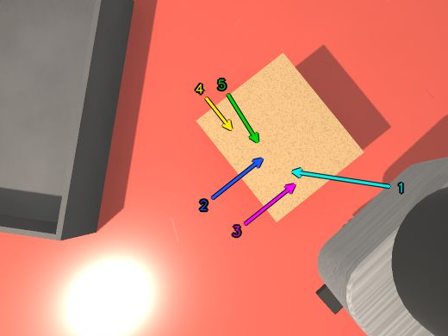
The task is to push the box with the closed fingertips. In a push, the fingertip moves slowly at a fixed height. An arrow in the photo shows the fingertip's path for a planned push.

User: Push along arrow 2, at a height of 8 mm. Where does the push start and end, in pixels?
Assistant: From (212, 197) to (261, 159)

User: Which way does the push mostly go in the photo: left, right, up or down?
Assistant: right

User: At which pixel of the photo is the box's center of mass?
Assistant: (276, 144)

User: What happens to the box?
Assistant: It slides along with almost no turn.
